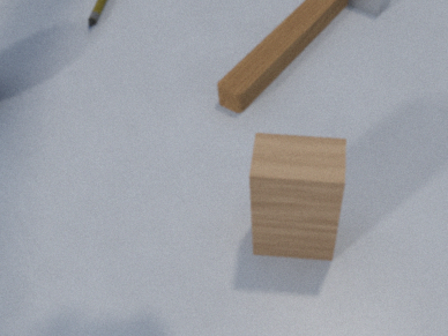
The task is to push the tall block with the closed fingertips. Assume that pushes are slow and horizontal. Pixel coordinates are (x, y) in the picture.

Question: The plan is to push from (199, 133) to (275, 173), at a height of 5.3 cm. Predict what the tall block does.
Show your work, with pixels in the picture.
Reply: In the picture, it goes mostly right.
The center of mass is at (296, 200). Projected to the push's height, it's at (297, 184).
The push's line passes through the center of mass.
Pushing right, through the center of mass, slides it with almost no turn.
Answer: It slides along with almost no turn.
